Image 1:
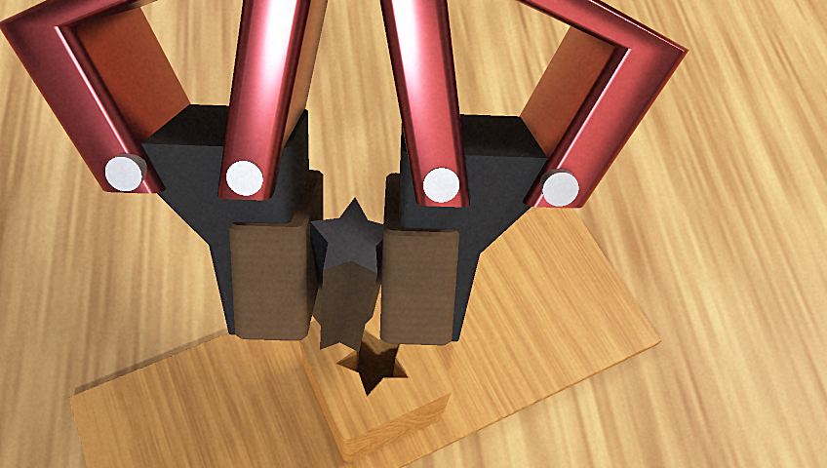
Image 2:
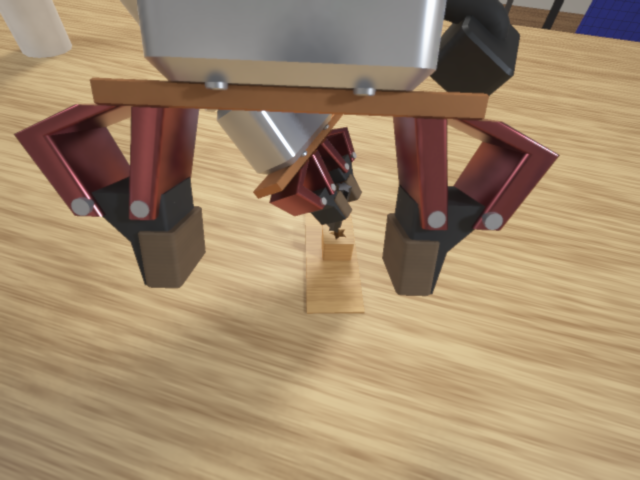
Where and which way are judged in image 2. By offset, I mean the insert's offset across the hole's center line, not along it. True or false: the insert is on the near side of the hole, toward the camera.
True

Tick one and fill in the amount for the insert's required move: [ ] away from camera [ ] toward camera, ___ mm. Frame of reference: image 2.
Away from camera, 6 mm

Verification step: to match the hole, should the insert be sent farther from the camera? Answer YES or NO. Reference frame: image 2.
YES

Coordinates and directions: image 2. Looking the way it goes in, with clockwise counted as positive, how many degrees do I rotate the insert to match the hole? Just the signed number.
-27

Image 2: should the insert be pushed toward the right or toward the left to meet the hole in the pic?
toward the right

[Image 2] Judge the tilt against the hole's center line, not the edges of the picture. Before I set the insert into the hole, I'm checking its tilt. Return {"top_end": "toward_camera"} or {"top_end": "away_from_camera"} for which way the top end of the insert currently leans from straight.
{"top_end": "away_from_camera"}

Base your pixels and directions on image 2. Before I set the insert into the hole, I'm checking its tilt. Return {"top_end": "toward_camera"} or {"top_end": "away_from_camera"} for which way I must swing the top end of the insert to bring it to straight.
{"top_end": "toward_camera"}

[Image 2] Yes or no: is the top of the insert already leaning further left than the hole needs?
no

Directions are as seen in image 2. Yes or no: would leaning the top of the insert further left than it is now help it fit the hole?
yes

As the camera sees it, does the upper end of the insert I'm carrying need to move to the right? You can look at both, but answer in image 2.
No
